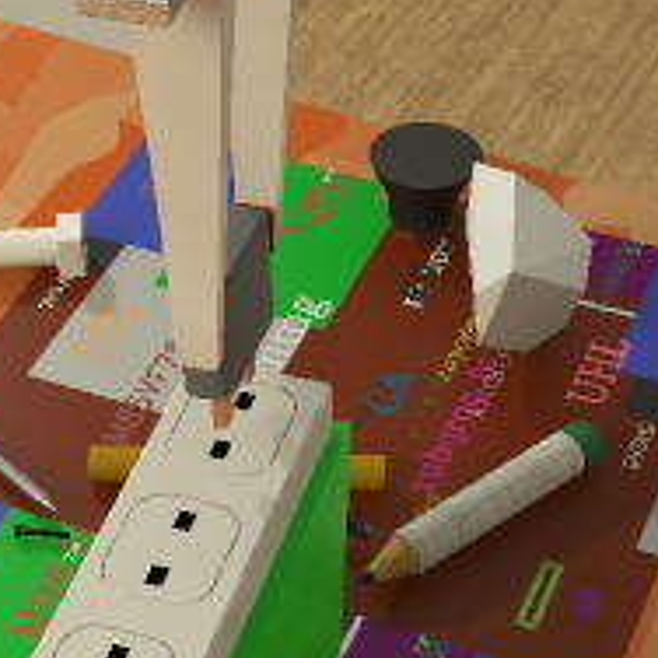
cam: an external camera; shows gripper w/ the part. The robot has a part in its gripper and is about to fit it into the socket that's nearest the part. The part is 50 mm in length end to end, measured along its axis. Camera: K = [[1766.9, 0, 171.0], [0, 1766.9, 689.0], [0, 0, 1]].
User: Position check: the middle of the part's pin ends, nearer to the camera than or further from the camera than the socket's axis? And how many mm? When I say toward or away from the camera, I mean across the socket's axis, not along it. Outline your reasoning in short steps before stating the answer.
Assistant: Tip at (235, 400), socket at (232, 425)
Gap along the axis ≈ 9.8 mm
Pushed straight in, it lands at (236, 425)
Its miss has a component of 0.7 px nearer to the camera
Scale that way ≈ 2.32 px/mm
Offset = 0.7 / 2.32 = 0.3 mm
Final answer: 0.3 mm nearer
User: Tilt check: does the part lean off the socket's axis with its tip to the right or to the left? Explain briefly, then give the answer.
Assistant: Tip at (235, 400)
30 mm back along its center line: (226, 312)
If it were straight, that would be at (233, 318)
The difference has a component of 7.1 px to the left
At about 3.61 px/mm, that's 7.1 / 3.61 = 2.0 mm
Its rear end leans asin(2.0 / 30) = 4° that way, so its tip points to the right
Final answer: right
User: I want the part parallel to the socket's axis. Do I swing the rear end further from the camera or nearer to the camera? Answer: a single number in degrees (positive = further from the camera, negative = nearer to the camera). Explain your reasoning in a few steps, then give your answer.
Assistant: If it were straight, the part would be seen about 48° from end-on
It's seen about 54° from end-on
Its rear end leans 54 - 48 = 6° further from the camera, so its tip points nearer to the camera
Final answer: -6
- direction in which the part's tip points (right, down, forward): [0.11, 0.71, 0.70]
